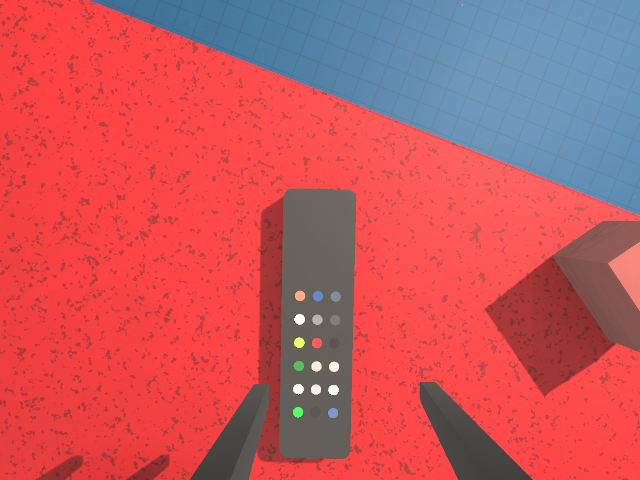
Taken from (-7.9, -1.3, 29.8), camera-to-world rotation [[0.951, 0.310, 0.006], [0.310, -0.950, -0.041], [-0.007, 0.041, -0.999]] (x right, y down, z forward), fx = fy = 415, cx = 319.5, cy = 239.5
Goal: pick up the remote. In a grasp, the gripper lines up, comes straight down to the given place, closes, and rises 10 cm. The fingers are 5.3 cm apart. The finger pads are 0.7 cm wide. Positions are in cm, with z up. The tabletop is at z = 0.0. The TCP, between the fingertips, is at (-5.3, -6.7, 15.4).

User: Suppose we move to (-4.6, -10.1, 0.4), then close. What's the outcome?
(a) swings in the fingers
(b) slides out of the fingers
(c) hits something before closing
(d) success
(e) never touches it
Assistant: c

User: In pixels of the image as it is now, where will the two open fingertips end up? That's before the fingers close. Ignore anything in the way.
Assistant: (290, 354) and (364, 353)

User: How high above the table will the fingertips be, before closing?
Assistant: 0.4 cm
